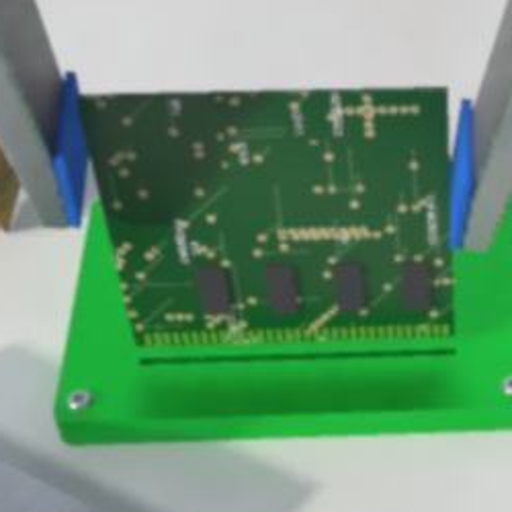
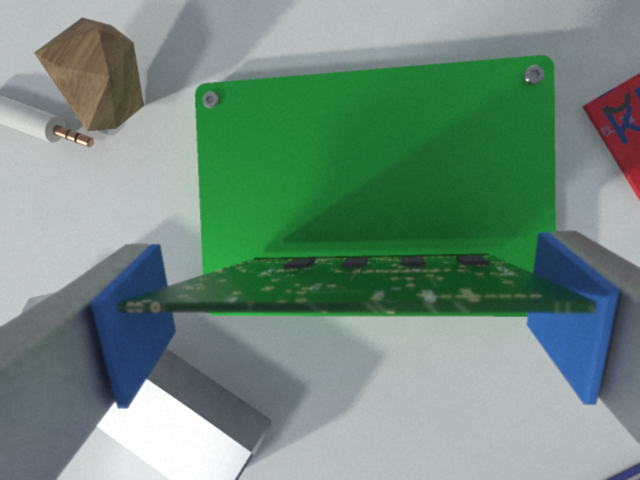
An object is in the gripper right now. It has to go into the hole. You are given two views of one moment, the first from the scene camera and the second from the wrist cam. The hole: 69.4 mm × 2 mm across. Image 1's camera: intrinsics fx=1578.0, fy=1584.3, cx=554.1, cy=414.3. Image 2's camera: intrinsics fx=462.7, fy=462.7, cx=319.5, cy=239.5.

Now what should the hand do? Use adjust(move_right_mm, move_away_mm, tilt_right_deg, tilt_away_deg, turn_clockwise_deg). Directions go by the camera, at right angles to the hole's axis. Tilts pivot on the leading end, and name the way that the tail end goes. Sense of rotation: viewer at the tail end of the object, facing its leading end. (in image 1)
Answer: adjust(0.0, -0.1, 0, 0, 0)
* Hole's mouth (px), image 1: x=299, y=356
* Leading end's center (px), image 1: x=296, y=339
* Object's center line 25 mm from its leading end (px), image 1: x=285, y=254
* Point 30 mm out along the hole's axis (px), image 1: x=285, y=255
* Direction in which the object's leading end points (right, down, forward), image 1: [-0.03, 0.66, 0.75]
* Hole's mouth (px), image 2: x=366, y=259
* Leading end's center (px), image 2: x=365, y=260
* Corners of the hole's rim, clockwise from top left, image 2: x=256, y=257, x=485, y=253, x=486, y=260, x=256, y=264
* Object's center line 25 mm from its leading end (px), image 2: x=358, y=271
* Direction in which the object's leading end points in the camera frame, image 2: [0.16, -0.06, 0.99]
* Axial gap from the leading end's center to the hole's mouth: 5.3 mm
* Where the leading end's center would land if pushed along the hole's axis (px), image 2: x=366, y=258
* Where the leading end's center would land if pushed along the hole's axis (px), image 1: x=298, y=356
